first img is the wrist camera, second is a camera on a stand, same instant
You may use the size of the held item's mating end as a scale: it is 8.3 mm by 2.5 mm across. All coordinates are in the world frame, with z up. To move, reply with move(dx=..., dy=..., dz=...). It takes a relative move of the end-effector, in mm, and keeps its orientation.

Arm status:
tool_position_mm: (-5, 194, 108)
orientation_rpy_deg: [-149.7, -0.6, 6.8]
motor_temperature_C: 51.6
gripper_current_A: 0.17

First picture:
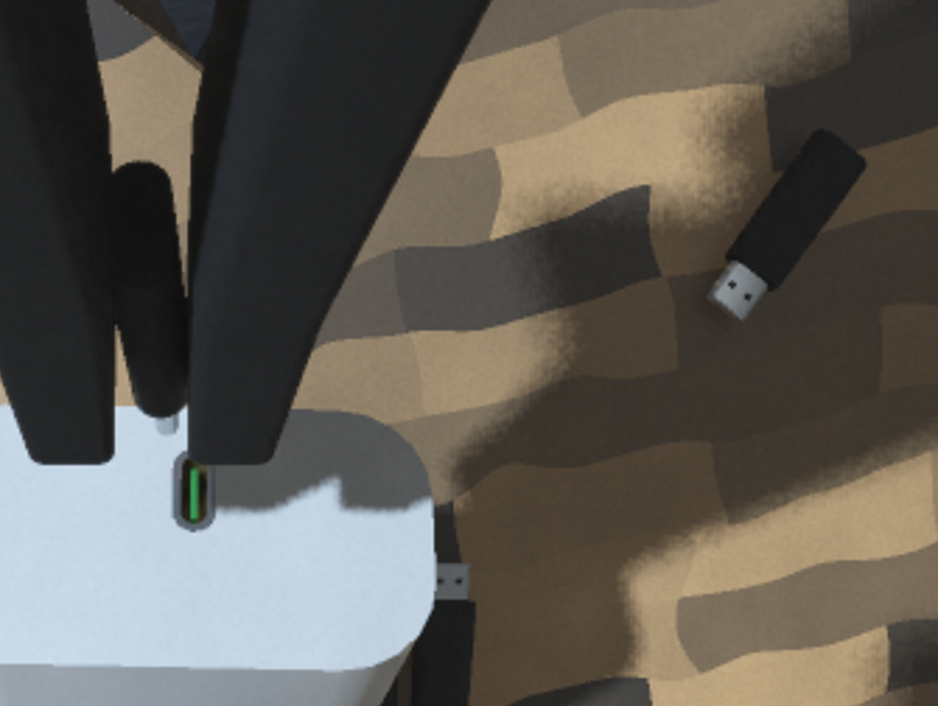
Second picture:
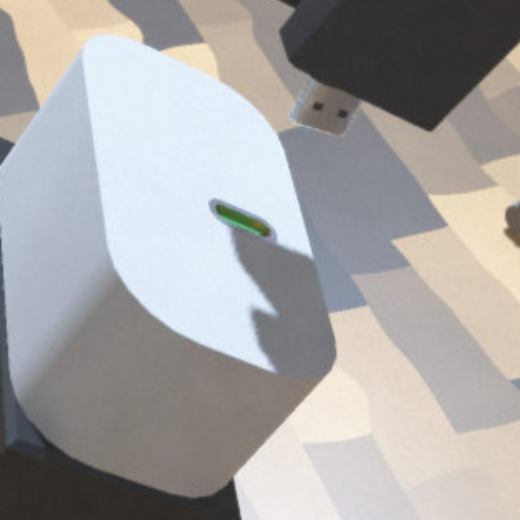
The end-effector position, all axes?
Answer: (-5, 194, 108)
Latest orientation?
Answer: [-149.7, -0.6, 6.8]
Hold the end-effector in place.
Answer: move(dx=0, dy=0, dz=0)
